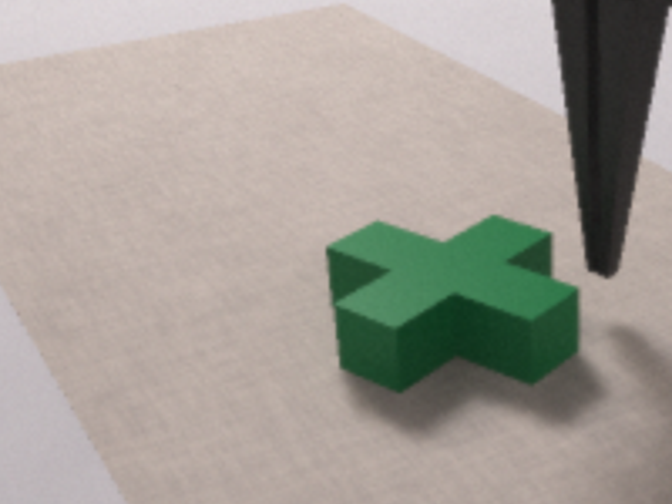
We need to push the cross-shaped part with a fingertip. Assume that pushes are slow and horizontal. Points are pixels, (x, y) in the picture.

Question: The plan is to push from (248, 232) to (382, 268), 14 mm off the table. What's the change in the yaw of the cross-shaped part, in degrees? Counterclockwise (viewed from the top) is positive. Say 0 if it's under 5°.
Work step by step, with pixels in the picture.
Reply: In the picture, it goes mostly right.
The center of mass is at (449, 297). Projected to the push's height, it's at (449, 283).
The push's line passes through the center of mass.
Pushing right, through the center of mass, slides it with almost no turn.
Answer: 0
